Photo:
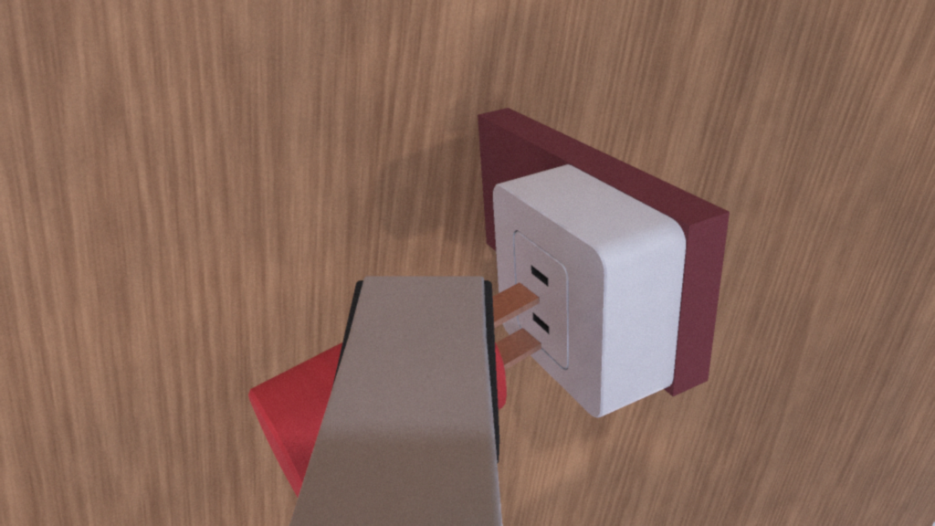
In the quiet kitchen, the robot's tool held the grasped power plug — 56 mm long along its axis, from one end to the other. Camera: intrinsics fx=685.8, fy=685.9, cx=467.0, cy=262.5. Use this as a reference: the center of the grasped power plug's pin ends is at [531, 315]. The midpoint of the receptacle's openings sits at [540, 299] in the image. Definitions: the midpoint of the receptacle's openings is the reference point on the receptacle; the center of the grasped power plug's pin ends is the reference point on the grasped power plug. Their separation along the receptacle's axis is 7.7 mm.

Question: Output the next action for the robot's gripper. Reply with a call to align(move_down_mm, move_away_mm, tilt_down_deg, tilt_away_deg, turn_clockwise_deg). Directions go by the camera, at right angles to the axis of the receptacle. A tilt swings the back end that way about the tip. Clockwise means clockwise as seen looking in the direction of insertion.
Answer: align(-2.5, 9.6, -8, 2, -6)
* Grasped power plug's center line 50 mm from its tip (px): [312, 438]
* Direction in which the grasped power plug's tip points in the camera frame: [0.82, -0.41, 0.40]
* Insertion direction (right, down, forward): [0.89, -0.28, 0.36]
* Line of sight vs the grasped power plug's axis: 64°
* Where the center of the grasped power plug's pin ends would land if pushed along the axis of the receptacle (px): [563, 303]
